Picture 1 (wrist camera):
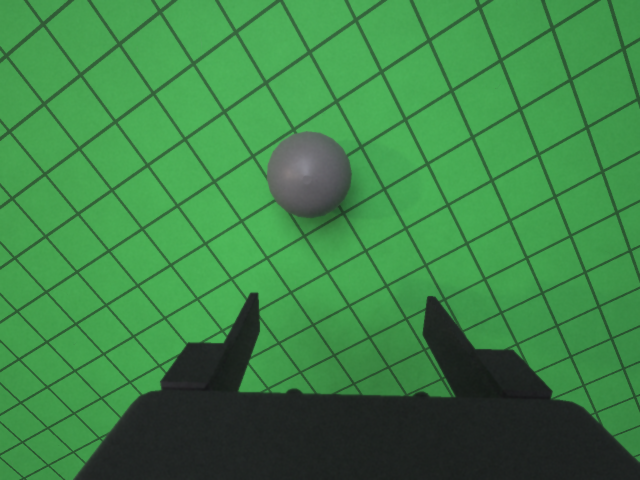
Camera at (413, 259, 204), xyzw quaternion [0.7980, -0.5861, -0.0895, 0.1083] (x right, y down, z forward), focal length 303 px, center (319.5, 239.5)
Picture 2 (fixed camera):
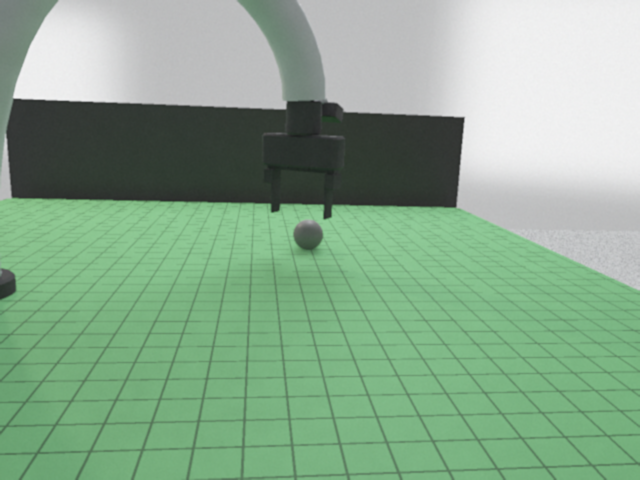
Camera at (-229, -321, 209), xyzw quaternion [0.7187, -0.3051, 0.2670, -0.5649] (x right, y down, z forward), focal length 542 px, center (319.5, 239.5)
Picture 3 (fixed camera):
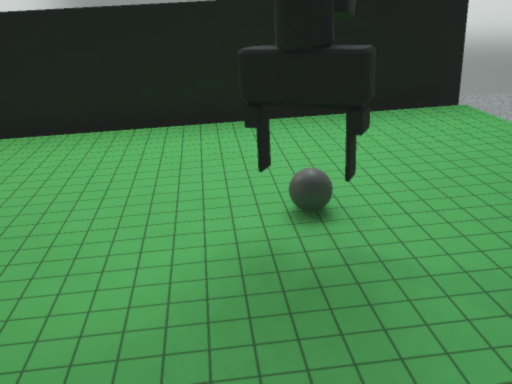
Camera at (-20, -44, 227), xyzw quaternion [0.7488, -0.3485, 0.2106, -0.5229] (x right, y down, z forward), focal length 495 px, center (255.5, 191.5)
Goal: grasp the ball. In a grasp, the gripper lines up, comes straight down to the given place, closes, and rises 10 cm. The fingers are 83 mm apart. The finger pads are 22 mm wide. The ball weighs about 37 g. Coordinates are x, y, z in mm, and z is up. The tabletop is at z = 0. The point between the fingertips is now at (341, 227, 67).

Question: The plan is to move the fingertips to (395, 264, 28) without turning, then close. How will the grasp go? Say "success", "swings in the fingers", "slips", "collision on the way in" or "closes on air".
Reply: success

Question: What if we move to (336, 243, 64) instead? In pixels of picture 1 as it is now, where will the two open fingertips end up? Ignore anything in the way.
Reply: (229, 309) and (389, 312)
